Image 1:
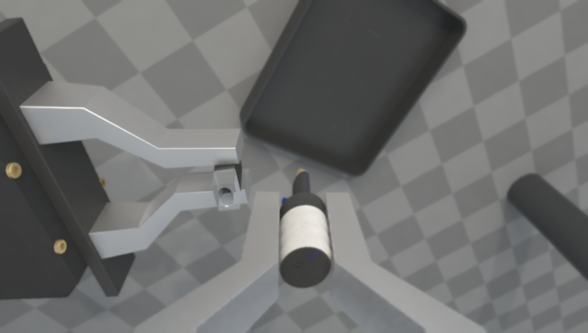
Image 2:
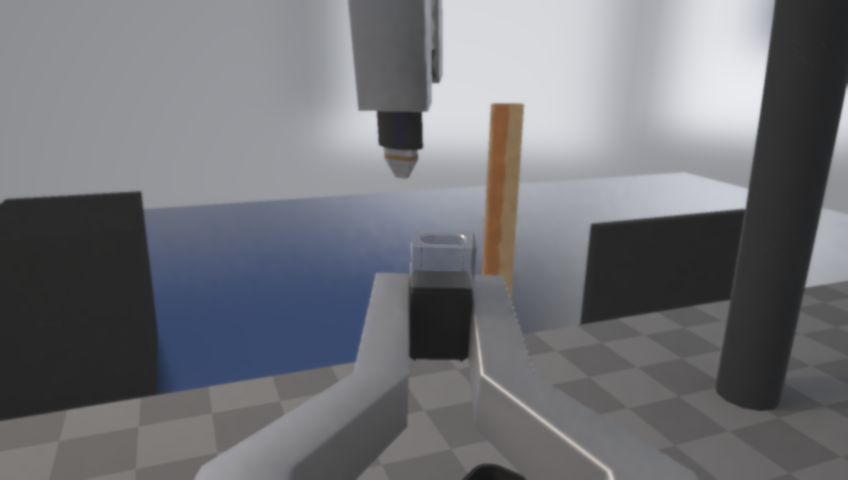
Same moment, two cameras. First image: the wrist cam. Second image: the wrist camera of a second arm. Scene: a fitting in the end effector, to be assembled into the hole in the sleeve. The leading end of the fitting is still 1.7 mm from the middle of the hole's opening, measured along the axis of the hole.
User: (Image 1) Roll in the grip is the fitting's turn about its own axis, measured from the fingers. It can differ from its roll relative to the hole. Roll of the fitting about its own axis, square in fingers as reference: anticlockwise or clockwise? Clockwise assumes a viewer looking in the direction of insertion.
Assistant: clockwise

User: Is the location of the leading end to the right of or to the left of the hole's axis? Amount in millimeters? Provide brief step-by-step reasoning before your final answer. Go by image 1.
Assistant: Leading end at (299, 171), hole at (226, 197)
Gap along the axis ≈ 1.7 mm
Pushed straight in, it lands at (299, 168)
Its miss has a component of 73.8 px to the right
Scale that way ≈ 3.17 px/mm
Offset = 73.8 / 3.17 = 23.3 mm
Final answer: right, 23.3 mm

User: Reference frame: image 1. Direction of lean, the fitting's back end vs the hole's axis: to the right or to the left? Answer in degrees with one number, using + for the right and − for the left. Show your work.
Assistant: Leading end at (299, 171)
30 mm back along its center line: (303, 237)
If it were straight, that would be at (309, 241)
The difference has a component of 5.9 px to the left
At about 3.97 px/mm, that's 5.9 / 3.97 = 1.5 mm
Its back end leans asin(1.5 / 30) = 3° that way, so its leading end points to the right
Final answer: -3

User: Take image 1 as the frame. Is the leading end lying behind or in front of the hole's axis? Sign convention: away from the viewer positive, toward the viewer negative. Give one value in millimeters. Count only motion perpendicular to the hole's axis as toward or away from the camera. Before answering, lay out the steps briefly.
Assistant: Image 1: leading end at (299, 171), hole at (226, 197)
Image 2: leading end at (401, 176), hole at (443, 238)
Let g be the gap along the axis, d the offset away from image 1's camera, and s the offset to the right in image 1
s ≈ 23.3 mm
In image 1 it looks -9.7 mm out along the axis: 0.64 g + 0.76 d - 0.1 s = -9.7
In image 2 it looks 12.2 mm out along the axis: 0.9 g - 0.04 d + 0.44 s = 12.2
Solving: g = 1.7 mm, d = -11.1 mm
Final answer: -11.1

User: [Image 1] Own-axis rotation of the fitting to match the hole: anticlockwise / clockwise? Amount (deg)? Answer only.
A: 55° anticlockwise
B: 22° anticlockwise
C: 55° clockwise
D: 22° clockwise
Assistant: B

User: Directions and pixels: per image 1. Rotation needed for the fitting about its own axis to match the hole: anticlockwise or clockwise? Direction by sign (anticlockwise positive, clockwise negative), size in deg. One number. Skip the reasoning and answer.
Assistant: 22
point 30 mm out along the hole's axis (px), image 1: (219, 269)
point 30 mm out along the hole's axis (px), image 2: (452, 59)
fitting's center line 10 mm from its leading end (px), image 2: (399, 130)
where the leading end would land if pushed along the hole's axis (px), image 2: (401, 184)

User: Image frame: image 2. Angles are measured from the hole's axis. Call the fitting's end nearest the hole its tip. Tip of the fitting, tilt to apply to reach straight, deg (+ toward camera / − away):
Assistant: 2°

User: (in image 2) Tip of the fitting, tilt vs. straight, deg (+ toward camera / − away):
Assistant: -2°
